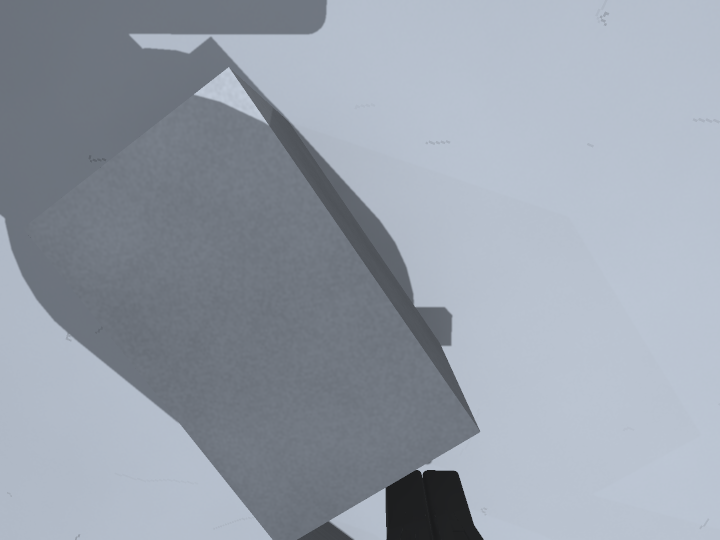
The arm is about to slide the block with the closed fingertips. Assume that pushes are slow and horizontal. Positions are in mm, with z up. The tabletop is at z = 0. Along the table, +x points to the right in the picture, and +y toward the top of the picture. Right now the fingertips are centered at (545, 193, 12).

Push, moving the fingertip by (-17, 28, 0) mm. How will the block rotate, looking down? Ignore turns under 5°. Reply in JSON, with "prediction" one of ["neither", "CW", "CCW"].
{"prediction": "neither"}
